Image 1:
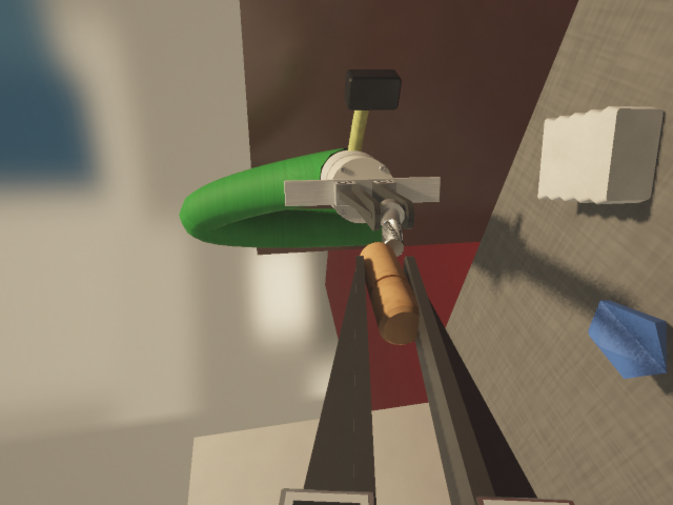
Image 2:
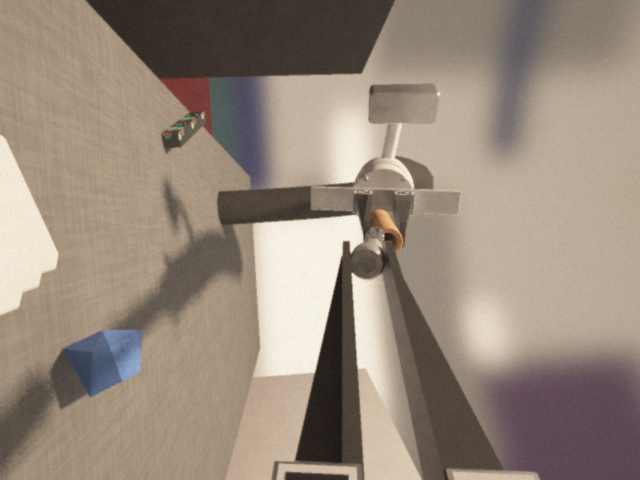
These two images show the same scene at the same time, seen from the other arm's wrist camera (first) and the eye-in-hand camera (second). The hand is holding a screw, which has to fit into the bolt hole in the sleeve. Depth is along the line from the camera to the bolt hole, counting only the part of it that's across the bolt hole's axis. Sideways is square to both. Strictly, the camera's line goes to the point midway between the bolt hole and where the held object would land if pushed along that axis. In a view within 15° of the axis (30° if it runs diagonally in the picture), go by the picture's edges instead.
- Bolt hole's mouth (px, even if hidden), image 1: [377, 258]
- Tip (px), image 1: [393, 248]
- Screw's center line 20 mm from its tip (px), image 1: [391, 231]
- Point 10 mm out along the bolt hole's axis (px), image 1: [373, 248]
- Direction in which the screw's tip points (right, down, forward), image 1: [-0.10, 0.45, -0.89]
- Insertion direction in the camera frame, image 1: [0.07, 0.44, -0.90]
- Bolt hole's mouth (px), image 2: [387, 242]
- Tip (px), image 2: [374, 235]
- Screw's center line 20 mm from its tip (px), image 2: [372, 245]
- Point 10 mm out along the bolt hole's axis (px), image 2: [390, 247]
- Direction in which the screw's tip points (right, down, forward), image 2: [0.22, -0.26, 0.94]
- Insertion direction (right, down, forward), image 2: [0.05, -0.28, 0.96]
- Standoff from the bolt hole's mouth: 0.9 mm
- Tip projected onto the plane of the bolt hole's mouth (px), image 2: [374, 234]
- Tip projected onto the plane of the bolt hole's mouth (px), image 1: [393, 249]

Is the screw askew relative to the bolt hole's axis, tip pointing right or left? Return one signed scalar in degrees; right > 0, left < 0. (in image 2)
+9

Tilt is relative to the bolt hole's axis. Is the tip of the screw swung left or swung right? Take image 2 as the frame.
It's swung right.

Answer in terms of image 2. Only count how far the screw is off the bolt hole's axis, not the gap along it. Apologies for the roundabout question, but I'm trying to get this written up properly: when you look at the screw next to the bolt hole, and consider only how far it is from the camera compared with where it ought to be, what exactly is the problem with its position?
It's too close to the camera

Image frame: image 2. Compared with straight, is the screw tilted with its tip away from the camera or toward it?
It's tilted with its tip away from the camera.

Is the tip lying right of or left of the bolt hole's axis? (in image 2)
Left

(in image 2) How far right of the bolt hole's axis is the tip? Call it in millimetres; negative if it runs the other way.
-5.0
